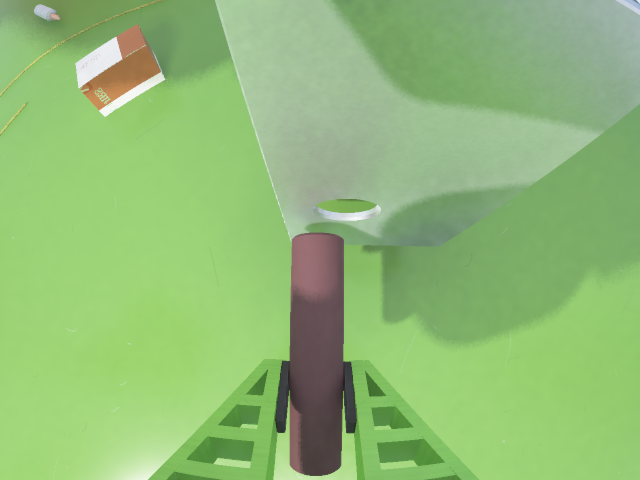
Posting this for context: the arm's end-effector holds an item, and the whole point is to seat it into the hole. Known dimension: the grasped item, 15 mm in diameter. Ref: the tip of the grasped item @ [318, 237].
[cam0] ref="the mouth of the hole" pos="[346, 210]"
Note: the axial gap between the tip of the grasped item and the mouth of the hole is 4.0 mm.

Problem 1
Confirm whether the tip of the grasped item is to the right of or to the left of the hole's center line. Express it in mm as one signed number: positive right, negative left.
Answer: -8
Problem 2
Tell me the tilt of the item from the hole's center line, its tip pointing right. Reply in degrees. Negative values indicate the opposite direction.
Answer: -1
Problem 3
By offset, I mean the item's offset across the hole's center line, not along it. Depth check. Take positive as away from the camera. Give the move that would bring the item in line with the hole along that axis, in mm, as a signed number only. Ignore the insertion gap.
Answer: -13
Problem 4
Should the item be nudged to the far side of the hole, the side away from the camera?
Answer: No
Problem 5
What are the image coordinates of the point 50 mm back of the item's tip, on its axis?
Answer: [316, 412]
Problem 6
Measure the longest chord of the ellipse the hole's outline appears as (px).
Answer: 63 px
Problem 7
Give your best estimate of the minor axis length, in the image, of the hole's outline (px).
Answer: 20 px
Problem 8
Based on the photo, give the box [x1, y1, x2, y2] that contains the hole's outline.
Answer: [315, 199, 378, 219]
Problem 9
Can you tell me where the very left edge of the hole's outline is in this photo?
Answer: [315, 210]
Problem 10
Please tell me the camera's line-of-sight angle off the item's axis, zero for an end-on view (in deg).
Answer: 77°
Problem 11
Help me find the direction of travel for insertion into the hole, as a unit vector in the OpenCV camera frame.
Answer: [0.02, -0.97, 0.23]
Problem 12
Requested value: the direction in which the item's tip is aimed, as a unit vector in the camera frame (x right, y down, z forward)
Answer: [0.01, -0.98, 0.22]
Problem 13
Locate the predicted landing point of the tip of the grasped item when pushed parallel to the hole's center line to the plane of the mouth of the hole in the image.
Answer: [318, 224]
